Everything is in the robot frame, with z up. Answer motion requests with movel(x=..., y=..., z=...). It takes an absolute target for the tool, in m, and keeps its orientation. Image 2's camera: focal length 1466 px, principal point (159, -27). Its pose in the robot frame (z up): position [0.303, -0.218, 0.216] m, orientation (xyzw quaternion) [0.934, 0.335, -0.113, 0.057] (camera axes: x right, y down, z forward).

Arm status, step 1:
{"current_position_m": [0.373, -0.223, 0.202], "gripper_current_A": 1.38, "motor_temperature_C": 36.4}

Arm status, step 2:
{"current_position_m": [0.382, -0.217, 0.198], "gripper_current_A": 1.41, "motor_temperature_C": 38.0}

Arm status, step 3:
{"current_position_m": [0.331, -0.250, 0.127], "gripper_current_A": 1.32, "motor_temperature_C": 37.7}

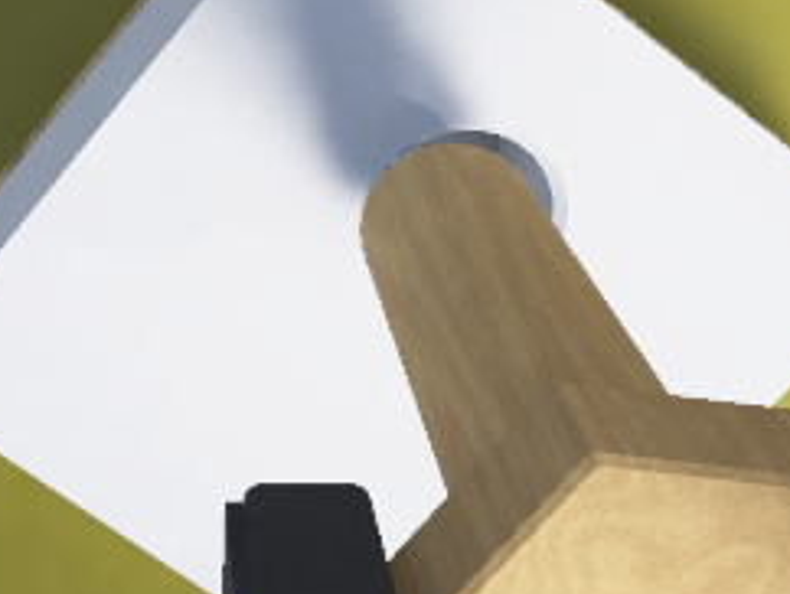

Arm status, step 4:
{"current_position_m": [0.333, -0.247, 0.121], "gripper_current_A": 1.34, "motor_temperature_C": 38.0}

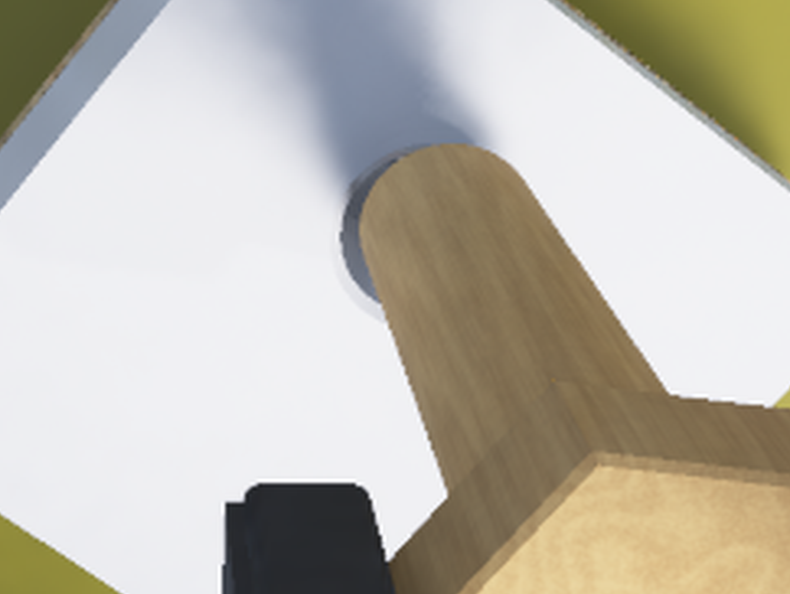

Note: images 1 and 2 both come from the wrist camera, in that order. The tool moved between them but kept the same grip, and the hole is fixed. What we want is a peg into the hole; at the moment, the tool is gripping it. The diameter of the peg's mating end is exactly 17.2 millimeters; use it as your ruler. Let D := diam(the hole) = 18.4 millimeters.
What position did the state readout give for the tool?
[0.333, -0.247, 0.121]

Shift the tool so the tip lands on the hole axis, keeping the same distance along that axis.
movel(x=0.335, y=-0.250, z=0.120)

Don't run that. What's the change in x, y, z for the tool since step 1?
[-0.040, -0.024, -0.081]
